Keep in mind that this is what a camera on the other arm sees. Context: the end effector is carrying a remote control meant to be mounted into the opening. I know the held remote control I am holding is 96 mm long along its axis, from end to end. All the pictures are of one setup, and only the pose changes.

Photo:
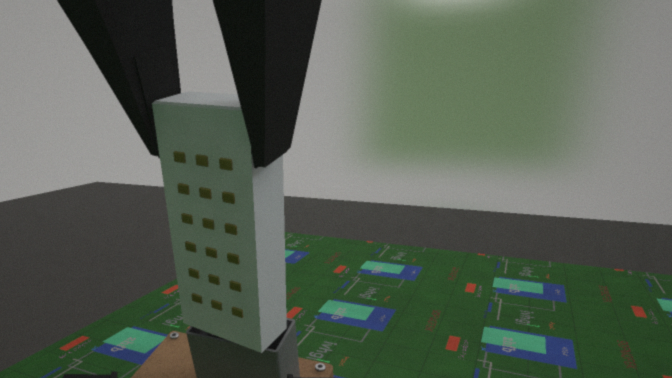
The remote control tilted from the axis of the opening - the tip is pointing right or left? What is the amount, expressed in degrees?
Left, 4°

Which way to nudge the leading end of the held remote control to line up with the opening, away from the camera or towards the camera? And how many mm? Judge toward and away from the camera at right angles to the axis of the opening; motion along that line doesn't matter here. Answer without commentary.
Away, 3.0 mm

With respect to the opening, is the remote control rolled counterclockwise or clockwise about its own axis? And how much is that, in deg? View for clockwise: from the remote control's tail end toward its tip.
Clockwise, 10°

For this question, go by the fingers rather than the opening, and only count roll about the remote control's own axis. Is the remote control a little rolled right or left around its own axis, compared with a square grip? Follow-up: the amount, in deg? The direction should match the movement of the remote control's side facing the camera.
0°

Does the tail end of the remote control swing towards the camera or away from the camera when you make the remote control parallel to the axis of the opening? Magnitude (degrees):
Towards, 2°

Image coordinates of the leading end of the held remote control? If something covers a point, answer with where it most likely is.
[234, 326]

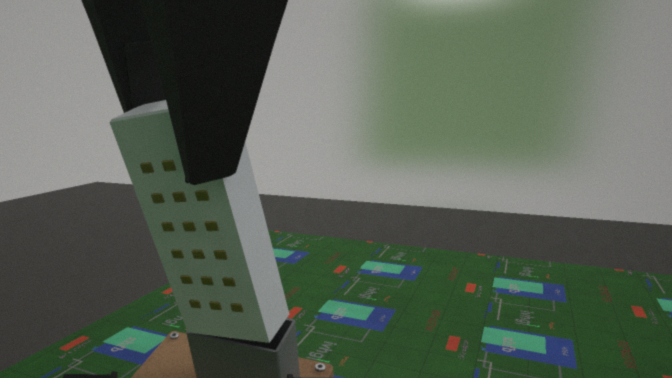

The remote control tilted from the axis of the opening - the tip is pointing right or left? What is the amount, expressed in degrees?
Right, 7°

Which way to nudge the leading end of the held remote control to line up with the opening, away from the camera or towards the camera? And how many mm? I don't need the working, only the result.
Away, 2.9 mm

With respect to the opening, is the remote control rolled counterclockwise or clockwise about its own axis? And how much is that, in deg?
Clockwise, 3°

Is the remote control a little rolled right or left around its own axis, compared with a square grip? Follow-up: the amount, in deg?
Right, 32°

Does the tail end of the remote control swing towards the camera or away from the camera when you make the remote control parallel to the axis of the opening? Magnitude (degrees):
Towards, 4°

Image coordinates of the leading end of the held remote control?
[238, 324]

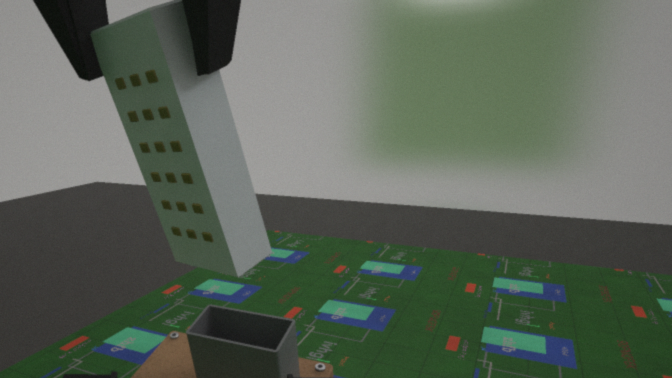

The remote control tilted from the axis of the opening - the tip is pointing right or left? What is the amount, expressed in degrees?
Right, 9°

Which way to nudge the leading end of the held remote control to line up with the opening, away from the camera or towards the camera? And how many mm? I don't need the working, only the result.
Towards, 6.3 mm

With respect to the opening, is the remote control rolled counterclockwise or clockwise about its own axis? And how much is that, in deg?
Clockwise, 20°

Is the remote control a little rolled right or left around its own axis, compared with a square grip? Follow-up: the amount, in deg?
Left, 20°

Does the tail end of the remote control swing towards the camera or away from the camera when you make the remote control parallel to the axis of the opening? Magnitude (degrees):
Towards, 5°

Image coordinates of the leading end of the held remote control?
[222, 258]

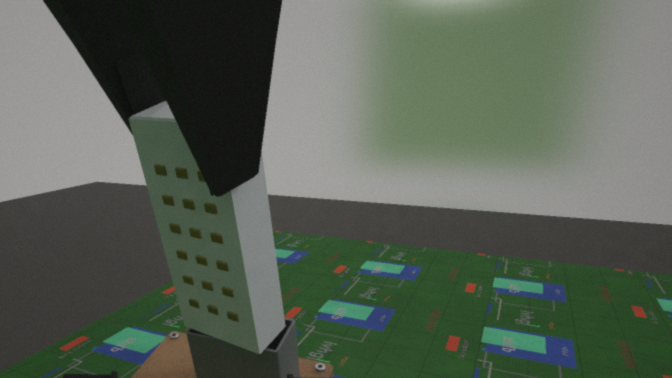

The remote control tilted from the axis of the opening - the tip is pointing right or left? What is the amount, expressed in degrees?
Right, 2°

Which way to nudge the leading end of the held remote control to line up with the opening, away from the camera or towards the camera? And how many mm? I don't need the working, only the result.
Away, 1.0 mm

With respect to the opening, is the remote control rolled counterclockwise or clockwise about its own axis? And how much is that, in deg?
Clockwise, 11°

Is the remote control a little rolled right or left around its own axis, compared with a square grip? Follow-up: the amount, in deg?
Right, 19°

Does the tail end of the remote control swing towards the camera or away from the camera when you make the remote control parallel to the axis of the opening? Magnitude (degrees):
Away, 1°

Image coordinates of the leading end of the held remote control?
[234, 327]

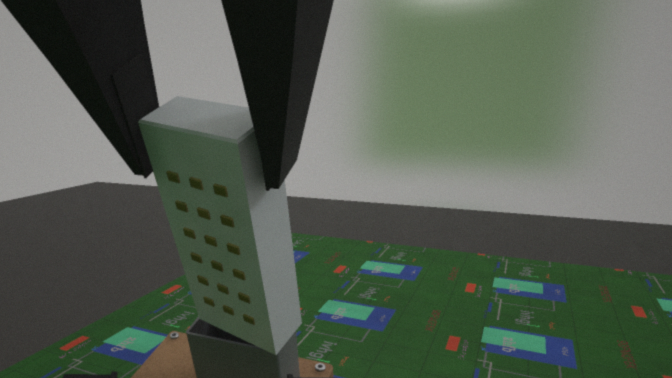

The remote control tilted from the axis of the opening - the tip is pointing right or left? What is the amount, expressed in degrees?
Right, 3°

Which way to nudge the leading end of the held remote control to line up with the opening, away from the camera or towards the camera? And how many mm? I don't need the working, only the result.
Away, 2.6 mm

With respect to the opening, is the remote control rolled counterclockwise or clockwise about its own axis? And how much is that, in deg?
Clockwise, 13°

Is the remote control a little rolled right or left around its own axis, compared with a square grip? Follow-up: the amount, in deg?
Left, 13°

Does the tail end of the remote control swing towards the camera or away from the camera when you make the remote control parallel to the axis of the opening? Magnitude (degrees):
Away, 10°

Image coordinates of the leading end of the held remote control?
[249, 322]

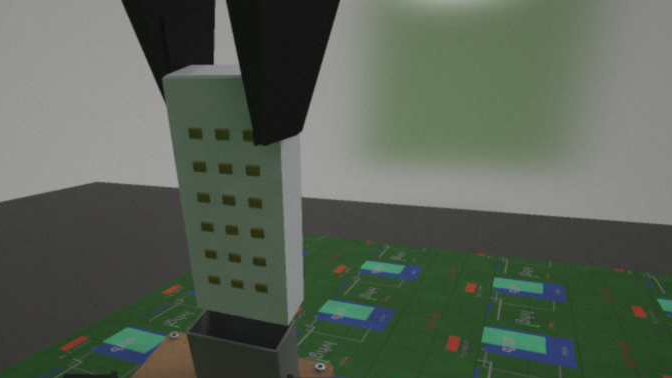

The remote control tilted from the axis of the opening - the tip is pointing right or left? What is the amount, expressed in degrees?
Left, 2°

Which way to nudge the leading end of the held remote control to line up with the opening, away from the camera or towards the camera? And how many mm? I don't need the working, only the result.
Away, 0.8 mm

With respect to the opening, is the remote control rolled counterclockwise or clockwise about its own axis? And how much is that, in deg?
Counterclockwise, 1°

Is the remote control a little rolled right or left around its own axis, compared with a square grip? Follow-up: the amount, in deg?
Right, 28°

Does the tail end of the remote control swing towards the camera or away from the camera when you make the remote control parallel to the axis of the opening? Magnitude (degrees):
0°

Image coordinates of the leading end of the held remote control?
[250, 304]

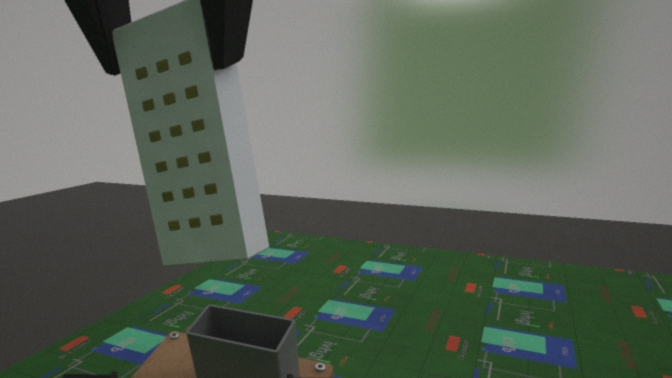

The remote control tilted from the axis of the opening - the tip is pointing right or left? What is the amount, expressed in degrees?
Right, 2°

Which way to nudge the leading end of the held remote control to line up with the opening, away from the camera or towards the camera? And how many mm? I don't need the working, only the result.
Towards, 6.9 mm

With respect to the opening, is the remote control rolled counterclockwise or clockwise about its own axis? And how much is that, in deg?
0°

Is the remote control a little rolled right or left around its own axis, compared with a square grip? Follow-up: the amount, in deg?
Left, 2°

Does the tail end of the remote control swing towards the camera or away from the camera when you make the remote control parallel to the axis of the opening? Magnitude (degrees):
Towards, 20°

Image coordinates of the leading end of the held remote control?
[215, 257]

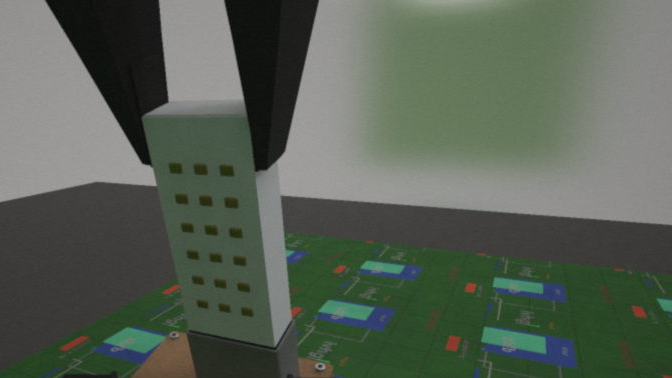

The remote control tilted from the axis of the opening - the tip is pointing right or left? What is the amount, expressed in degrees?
0°

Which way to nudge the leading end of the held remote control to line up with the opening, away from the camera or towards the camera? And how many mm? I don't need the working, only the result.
0.0 mm

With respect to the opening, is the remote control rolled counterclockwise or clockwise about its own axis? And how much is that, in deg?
0°

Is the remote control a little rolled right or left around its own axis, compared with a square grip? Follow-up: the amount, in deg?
0°

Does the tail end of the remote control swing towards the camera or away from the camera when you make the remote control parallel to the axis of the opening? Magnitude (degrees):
0°

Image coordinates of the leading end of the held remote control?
[240, 326]
